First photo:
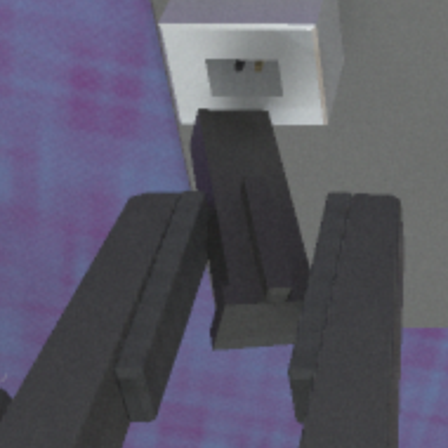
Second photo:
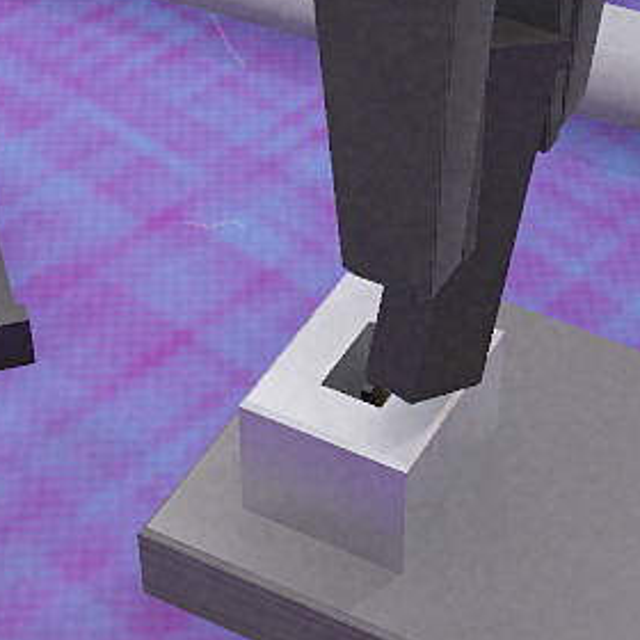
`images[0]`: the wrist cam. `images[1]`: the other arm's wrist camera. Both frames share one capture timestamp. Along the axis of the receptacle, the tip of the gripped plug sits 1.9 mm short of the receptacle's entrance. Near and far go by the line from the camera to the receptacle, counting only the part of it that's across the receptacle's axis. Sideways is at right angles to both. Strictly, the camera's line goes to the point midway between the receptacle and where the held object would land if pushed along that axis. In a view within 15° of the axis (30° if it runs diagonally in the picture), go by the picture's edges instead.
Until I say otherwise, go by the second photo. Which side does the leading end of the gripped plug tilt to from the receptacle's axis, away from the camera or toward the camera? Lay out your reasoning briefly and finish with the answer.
If it were straight, the gripped plug would be seen about 44° from end-on
It's seen about 64° from end-on
Its back end leans 64 - 44 = 20° away from the camera, so its leading end points toward the camera
=> Toward
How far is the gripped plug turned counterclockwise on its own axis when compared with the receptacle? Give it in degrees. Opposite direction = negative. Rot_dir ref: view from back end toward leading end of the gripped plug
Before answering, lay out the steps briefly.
Across its leading end, its midline runs from (399, 368) to (446, 397)
Matched to the receptacle, that would run from (393, 371) to (452, 394)
So it's rolled about 19° clockwise
=> -19
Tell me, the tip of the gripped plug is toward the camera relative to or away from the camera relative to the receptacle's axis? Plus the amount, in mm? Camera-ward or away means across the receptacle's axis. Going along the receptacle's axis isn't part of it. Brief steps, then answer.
The second photo: leading end at (422, 383), receptacle at (375, 363)
The first photo: leading end at (228, 125), receptacle at (244, 78)
Let g be the gap along the axis, d the offset away from the second photo's camera, and s the offset to the right in the second photo
s ≈ 3.3 mm
In the second photo it looks -1.2 mm out along the axis: 0.71 g + 0.71 d - 0.01 s = -1.2
In the first photo it looks 4.9 mm out along the axis: 0.67 g - 0.55 d + 0.49 s = 4.9
Solving: g = 1.9 mm, d = -3.6 mm
=> Toward, 3.6 mm
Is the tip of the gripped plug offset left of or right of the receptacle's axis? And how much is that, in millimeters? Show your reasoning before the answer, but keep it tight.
Leading end at (422, 383), receptacle at (375, 363)
Gap along the axis ≈ 1.9 mm
Pushed straight in, it lands at (421, 402)
Its miss has a component of 47.8 px right
Scale that way ≈ 14.41 px/mm
Offset = 47.8 / 14.41 = 3.3 mm
=> Right, 3.3 mm
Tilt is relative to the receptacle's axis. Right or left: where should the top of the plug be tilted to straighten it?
left
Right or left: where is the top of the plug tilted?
right
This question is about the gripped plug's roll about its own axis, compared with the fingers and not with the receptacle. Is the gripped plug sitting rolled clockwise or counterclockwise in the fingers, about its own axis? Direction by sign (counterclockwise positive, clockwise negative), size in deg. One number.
-19
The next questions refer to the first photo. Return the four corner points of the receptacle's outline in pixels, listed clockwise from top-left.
(204, 59), (278, 59), (283, 96), (211, 96)
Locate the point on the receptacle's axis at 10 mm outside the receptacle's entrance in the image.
(219, 149)
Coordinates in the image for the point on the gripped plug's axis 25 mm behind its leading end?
(270, 322)
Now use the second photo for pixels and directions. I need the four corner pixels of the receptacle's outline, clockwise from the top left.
(369, 320), (428, 343), (381, 408), (319, 384)
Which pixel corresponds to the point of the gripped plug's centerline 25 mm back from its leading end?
(501, 35)
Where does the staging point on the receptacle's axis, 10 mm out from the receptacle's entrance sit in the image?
(377, 257)
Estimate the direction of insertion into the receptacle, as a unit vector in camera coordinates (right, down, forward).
[-0.05, 0.74, 0.67]
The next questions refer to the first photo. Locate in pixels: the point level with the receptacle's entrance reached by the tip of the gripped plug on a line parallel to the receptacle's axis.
(233, 112)
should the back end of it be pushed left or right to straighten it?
left
